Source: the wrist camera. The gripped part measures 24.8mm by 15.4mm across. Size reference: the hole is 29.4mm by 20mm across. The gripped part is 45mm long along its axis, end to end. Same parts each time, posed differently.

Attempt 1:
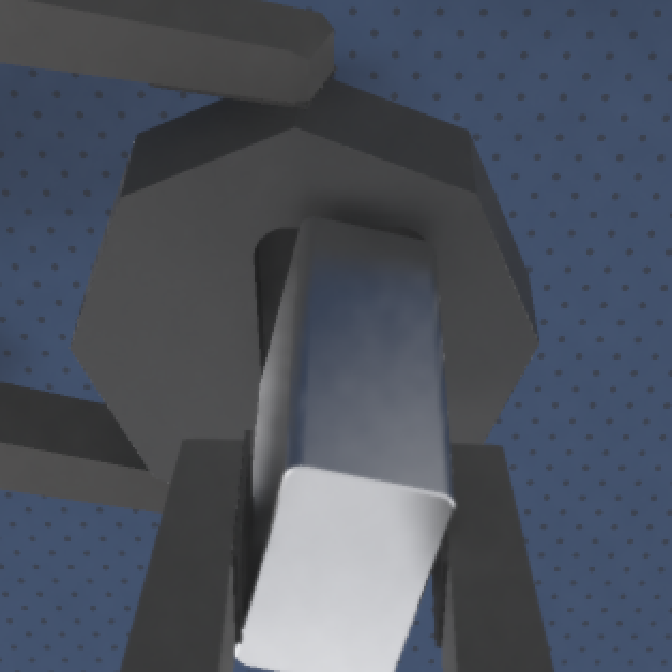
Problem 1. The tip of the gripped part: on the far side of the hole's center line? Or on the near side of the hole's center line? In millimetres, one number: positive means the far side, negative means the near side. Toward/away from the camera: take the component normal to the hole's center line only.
-3.9

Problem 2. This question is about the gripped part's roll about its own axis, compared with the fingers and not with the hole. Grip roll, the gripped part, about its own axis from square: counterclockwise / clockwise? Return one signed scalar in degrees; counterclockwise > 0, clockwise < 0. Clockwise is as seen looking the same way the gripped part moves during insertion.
-13

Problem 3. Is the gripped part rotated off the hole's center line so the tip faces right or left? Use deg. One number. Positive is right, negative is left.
0

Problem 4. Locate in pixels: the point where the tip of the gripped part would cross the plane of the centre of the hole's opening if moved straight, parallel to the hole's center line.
(345, 309)

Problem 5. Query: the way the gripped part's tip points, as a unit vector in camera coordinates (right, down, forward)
[0.00, -0.62, 0.79]

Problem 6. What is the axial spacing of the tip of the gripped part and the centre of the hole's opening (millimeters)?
2.5 mm

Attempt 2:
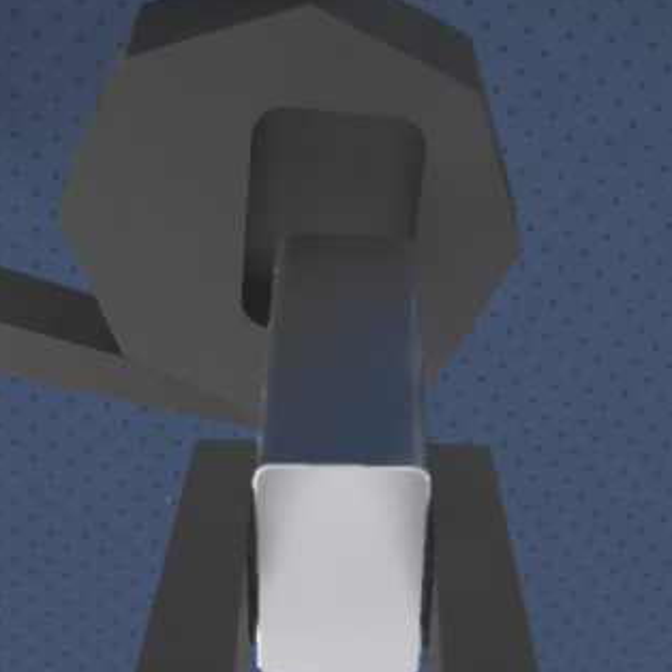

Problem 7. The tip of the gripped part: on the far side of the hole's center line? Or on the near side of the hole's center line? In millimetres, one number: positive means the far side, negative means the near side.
+6.9

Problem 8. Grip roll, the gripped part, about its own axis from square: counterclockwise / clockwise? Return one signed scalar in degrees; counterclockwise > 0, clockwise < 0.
0

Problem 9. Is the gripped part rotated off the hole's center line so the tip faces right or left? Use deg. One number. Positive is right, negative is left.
0

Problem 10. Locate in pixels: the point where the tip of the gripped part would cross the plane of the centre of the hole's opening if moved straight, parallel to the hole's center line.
(345, 278)

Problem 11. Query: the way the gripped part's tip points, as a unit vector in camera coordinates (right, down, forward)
[0.00, -0.58, 0.81]

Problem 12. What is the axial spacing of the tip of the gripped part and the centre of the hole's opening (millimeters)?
11.7 mm

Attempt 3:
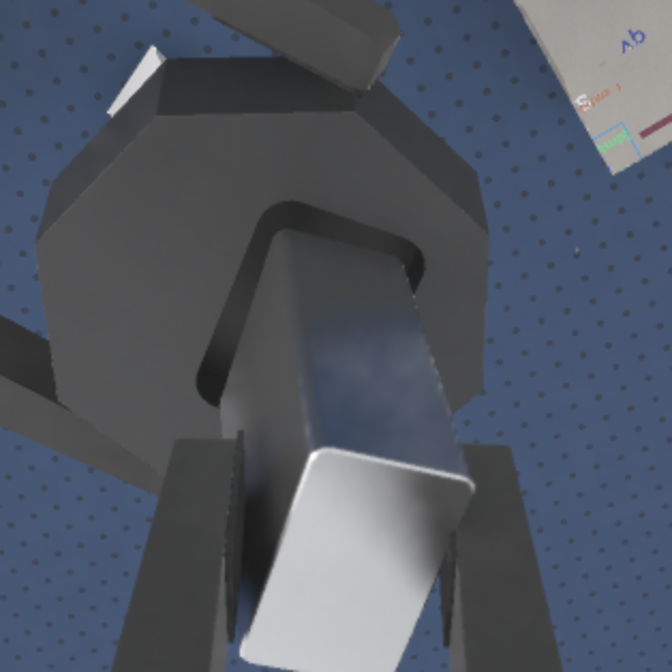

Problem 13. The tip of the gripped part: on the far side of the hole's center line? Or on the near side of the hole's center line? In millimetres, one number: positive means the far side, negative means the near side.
-0.5

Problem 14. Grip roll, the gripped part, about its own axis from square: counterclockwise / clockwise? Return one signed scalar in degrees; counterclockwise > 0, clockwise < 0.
-17

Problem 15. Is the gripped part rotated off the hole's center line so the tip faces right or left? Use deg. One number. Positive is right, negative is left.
-5

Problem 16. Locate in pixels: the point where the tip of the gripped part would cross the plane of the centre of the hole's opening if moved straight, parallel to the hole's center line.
(309, 322)

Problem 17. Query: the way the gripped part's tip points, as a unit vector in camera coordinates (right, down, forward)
[-0.11, -0.56, 0.82]

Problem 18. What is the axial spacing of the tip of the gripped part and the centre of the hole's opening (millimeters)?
3.3 mm

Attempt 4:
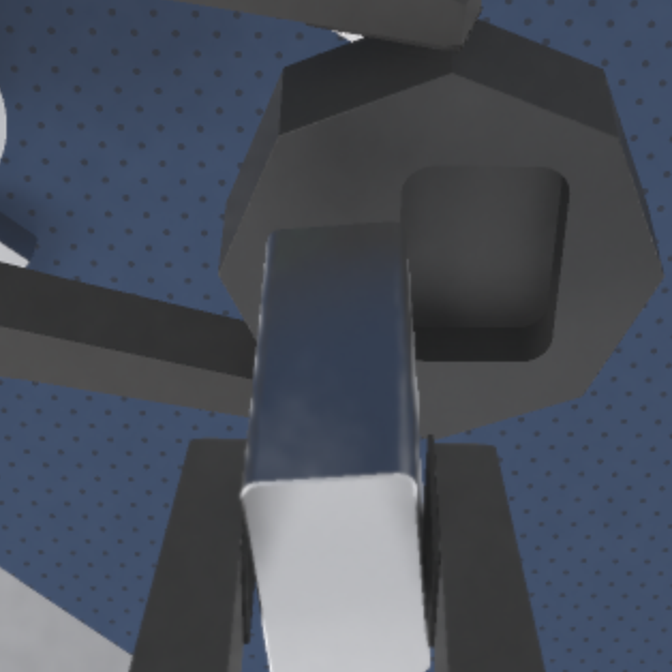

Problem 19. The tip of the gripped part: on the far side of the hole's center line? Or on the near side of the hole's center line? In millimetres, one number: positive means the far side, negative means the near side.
-5.0

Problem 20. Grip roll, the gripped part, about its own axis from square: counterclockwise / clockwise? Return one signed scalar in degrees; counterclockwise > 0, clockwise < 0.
+6

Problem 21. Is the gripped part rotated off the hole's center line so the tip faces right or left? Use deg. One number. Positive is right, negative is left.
0

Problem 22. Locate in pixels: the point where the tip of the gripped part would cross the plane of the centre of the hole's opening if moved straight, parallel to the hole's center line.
(346, 241)

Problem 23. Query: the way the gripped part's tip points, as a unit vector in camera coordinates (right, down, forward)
[0.01, -0.62, 0.78]

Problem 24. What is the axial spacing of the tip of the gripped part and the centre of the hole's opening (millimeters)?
15.6 mm

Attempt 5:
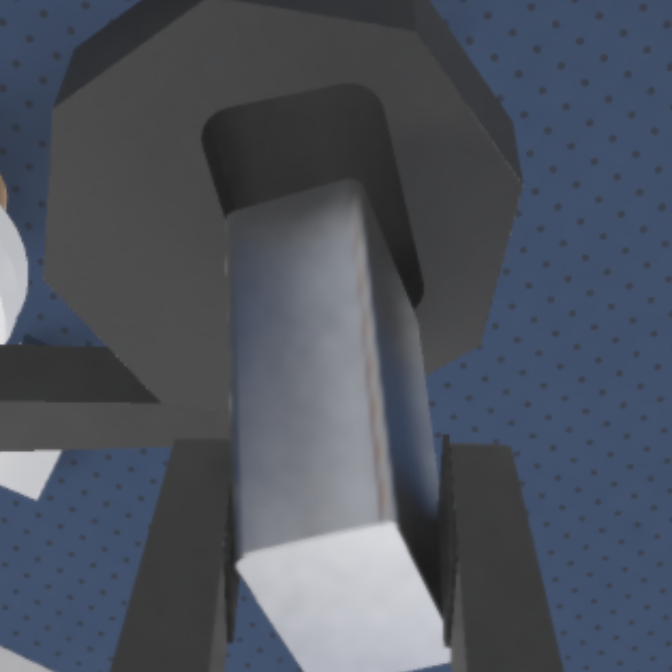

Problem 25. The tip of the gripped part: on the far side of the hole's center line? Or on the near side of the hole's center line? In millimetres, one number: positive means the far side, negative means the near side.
+5.1

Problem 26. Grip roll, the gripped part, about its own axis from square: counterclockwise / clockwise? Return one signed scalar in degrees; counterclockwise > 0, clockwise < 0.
+18

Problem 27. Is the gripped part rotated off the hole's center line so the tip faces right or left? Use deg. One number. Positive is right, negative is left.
-5

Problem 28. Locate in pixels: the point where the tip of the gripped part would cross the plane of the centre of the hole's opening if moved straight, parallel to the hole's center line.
(326, 257)

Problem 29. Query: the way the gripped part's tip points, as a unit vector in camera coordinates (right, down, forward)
[-0.07, -0.79, 0.62]

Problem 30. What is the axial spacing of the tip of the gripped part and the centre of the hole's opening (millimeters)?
3.5 mm

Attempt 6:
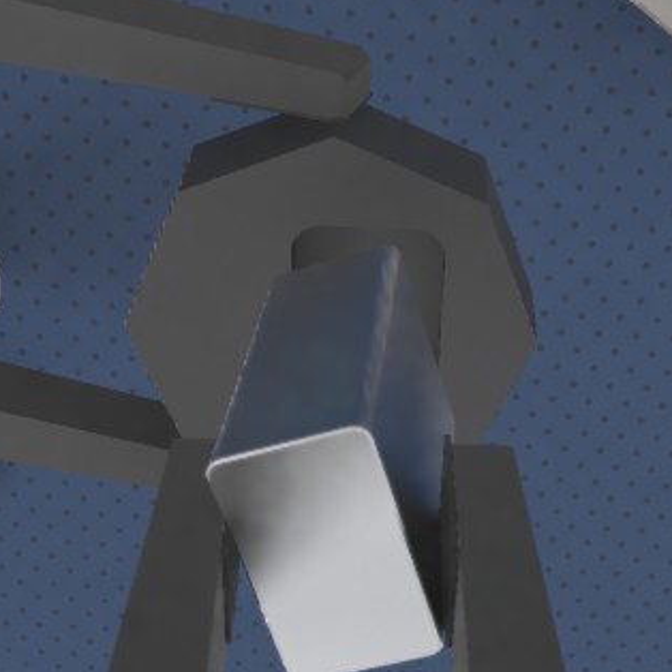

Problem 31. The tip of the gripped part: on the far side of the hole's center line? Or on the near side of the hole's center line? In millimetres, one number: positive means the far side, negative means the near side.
-9.9

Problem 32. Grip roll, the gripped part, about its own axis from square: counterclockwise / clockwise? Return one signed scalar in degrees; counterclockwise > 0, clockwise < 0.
+19

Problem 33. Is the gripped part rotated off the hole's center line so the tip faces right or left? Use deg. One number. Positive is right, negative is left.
+3

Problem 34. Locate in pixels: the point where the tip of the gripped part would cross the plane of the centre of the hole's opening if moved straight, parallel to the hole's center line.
(372, 262)

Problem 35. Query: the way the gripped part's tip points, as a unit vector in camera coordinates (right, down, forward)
[0.08, -0.49, 0.87]

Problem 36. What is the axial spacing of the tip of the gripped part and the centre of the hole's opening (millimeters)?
25.0 mm

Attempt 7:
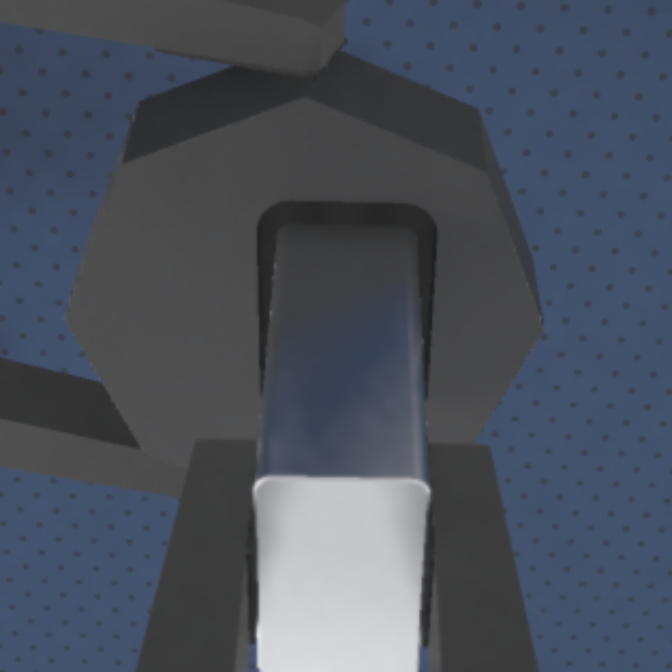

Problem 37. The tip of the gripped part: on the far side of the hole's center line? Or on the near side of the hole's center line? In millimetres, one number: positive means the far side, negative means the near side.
0.0

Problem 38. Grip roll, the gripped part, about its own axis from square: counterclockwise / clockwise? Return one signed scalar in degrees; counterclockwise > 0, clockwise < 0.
0

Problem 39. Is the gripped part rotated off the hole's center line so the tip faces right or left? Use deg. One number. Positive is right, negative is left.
0

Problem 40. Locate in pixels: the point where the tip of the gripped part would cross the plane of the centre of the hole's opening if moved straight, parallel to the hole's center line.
(345, 316)

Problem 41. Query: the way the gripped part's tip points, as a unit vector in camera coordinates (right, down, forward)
[0.01, -0.62, 0.78]

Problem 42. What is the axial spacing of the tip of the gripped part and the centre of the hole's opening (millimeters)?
0.8 mm

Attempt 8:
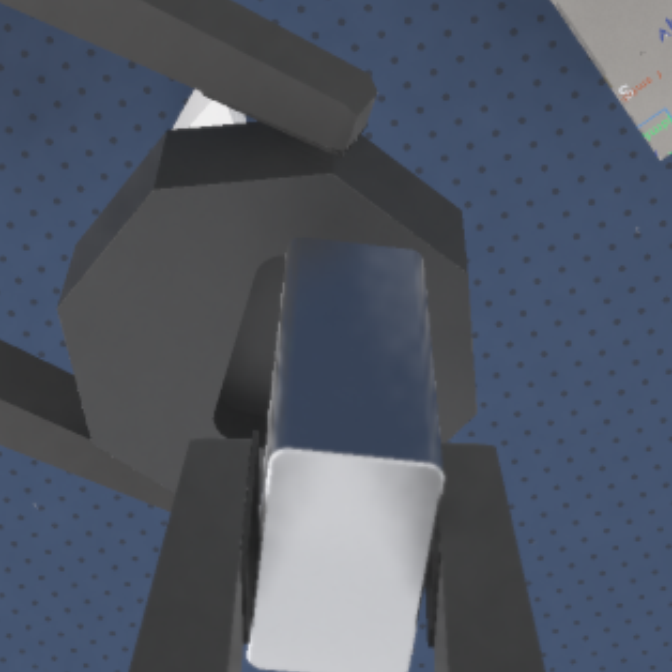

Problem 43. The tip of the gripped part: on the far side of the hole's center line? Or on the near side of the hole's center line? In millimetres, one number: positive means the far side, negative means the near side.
-12.9

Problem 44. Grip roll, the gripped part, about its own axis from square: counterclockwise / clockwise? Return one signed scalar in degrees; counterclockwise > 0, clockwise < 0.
-6

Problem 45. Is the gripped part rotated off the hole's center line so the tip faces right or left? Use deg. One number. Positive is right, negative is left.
0

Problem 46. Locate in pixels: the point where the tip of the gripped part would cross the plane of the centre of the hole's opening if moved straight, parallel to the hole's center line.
(345, 279)

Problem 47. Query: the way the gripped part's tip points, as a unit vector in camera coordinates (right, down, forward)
[0.00, -0.55, 0.84]

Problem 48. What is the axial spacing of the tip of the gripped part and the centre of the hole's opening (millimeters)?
13.8 mm
